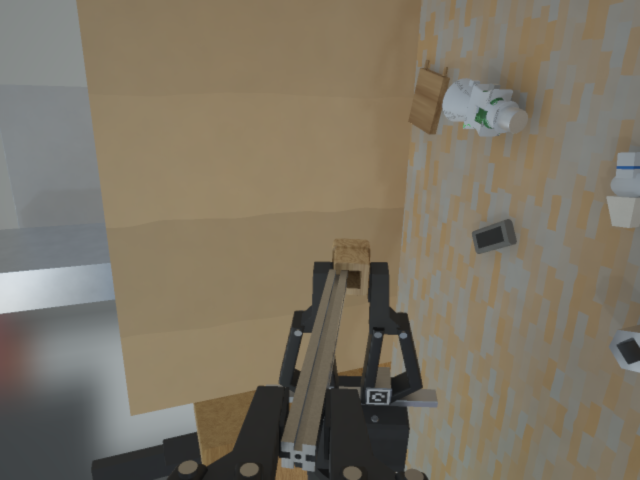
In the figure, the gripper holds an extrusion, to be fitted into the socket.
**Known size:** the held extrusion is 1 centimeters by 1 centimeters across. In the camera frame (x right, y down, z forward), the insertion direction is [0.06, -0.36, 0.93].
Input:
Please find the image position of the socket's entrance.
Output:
(351, 279)
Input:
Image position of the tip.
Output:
(338, 278)
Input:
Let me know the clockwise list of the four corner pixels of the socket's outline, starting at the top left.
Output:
(341, 269), (361, 270), (360, 288), (340, 287)
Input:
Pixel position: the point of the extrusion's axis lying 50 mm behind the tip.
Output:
(327, 327)
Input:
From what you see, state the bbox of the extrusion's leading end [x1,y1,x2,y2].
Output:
[328, 269, 347, 287]
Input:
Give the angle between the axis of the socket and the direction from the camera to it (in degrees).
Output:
26.0°
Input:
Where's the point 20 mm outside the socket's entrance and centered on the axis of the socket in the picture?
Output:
(351, 296)
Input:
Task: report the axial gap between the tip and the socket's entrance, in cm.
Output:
0.06 cm
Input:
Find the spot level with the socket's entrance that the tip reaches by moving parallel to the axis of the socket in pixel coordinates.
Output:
(338, 277)
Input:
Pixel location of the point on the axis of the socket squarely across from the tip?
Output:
(351, 279)
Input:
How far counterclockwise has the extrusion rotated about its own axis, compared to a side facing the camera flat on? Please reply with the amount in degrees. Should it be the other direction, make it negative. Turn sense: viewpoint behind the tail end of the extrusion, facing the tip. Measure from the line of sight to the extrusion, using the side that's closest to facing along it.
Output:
9.0
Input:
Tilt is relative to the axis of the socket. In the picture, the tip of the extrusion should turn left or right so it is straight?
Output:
left
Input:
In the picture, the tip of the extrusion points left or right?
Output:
right
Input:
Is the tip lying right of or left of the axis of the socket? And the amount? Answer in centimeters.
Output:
left, 0.70 cm
